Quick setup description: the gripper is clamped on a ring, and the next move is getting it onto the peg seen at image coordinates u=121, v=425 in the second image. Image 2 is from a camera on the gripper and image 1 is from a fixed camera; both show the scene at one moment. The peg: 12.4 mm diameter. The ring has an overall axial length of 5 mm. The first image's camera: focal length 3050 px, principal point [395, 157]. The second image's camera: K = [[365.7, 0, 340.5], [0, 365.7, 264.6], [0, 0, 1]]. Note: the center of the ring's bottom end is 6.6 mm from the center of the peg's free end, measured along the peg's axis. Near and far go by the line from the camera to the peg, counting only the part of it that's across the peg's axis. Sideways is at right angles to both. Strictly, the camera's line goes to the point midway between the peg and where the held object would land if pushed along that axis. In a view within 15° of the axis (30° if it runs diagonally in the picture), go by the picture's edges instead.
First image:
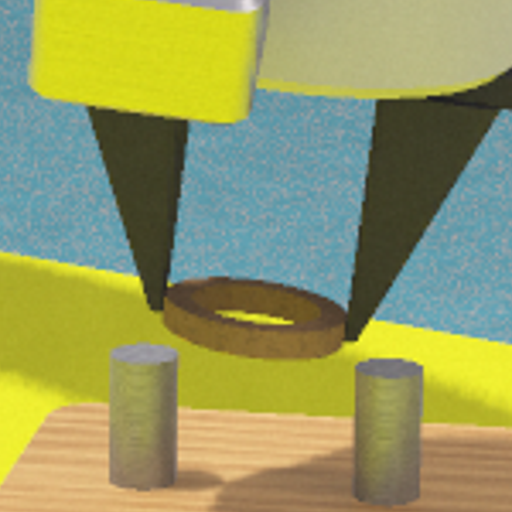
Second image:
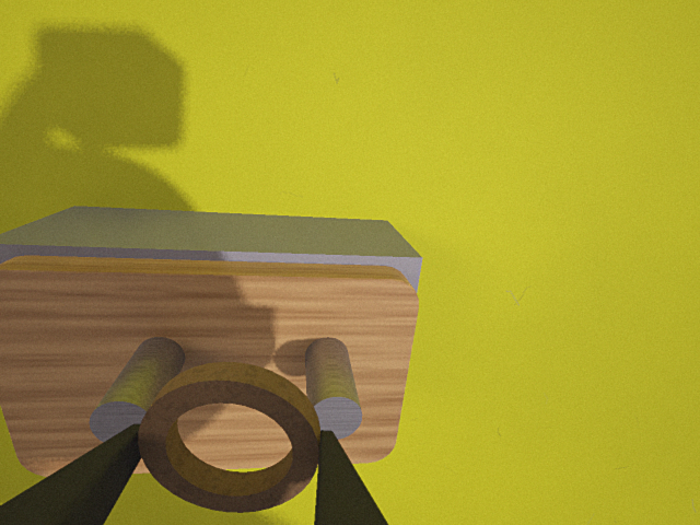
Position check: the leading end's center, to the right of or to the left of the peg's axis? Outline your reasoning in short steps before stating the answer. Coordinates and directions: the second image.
Leading end at [237, 429], peg at [121, 425]
Gap along the axis ≈ 6.6 mm
Pushed straight on, it lands at [241, 405]
Its miss has a component of 105.8 px to the right
Scale that way ≈ 4.95 px/mm
Offset = 105.8 / 4.95 = 21.4 mm
Final answer: Right
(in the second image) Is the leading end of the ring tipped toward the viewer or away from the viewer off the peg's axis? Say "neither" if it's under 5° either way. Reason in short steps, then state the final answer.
If it were straight, the ring would be seen about 45° from end-on
It's seen about 48° from end-on
Its tail end leans 48 - 45 = 3° away from the viewer, so its leading end points toward the viewer
Final answer: neither
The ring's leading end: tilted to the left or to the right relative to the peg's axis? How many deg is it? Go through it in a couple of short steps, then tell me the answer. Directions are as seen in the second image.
Leading end at [237, 429]
10 mm back along its center line: [221, 476]
If it were straight, that would be at [228, 475]
The difference has a component of 5.7 px to the left
At about 5.88 px/mm, that's 5.7 / 5.88 = 1.0 mm
Its tail end leans asin(1.0 / 10) = 6° that way, so its leading end points to the right
Final answer: 6° right
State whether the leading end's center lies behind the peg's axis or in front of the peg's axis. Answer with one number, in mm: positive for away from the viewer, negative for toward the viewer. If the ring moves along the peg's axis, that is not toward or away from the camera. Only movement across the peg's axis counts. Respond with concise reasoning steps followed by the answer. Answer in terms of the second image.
The second image: leading end at [237, 429], peg at [121, 425]
The first image: leading end at [252, 331], peg at [389, 367]
Let g be the gap along the axis, d the offset away from the second image's camera, and s the offset to the right in the second image
s ≈ 21.4 mm
In the second image it looks -5.6 mm out along the axis: 0.74 g + 0.66 d - 0.1 s = -5.6
In the first image it looks 5.7 mm out along the axis: 0.95 g + 0.27 d + 0.13 s = 5.7
Solving: g = 6.7 mm, d = -12.7 mm
Final answer: -12.7
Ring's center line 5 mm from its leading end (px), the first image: [256, 305]
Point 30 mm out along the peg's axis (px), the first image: [394, 206]
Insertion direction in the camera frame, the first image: [-0.03, 0.97, 0.23]
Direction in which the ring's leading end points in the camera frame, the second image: [0.00, -0.38, 0.93]
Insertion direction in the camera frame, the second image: [-0.12, -0.36, 0.93]
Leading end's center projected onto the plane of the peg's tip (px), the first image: [252, 367]
